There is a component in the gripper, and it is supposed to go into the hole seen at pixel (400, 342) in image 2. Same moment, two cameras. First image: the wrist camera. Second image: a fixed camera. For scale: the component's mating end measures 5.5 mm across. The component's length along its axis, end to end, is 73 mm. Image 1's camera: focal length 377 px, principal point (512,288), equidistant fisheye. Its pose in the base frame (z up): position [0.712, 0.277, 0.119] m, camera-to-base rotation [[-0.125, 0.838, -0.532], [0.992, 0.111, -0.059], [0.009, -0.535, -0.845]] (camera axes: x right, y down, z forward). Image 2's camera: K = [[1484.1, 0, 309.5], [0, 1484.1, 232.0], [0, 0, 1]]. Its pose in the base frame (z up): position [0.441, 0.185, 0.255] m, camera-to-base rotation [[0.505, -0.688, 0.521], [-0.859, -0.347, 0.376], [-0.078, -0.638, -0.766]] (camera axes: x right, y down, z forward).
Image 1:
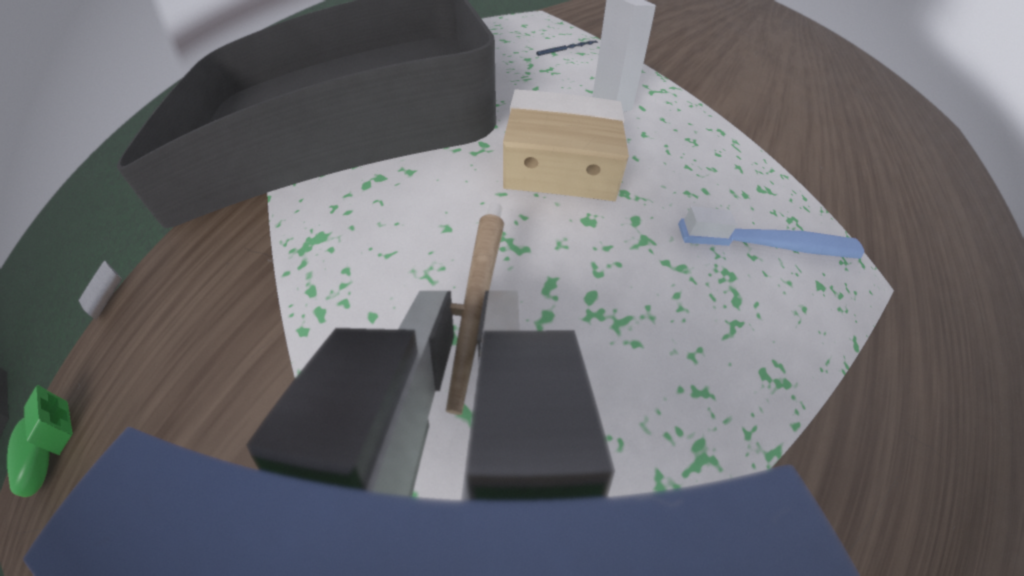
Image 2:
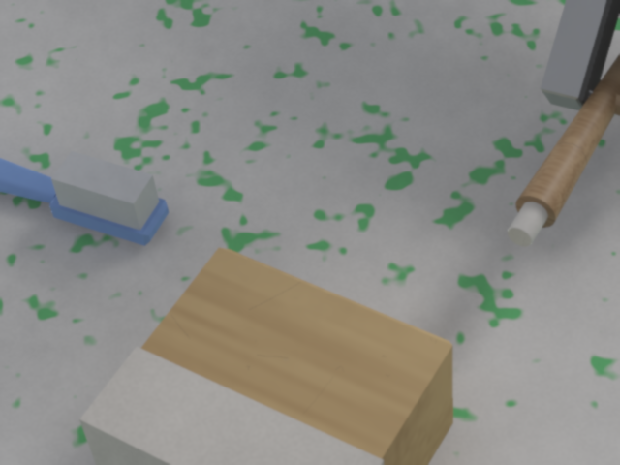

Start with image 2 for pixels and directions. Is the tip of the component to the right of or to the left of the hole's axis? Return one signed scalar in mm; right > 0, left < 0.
8.5
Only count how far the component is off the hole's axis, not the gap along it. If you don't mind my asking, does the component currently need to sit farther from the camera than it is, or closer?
farther
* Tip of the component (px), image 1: (495,207)
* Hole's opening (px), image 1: (531,162)
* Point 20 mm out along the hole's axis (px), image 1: (526,194)
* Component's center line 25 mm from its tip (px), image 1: (483,263)
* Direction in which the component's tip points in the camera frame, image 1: [0.13, -0.84, 0.53]
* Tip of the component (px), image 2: (519,237)
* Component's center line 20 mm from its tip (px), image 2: (560,171)
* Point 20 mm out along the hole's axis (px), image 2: (447,270)
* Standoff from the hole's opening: 31.8 mm
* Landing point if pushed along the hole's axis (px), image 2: (447,352)
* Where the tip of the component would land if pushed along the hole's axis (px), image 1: (507,154)
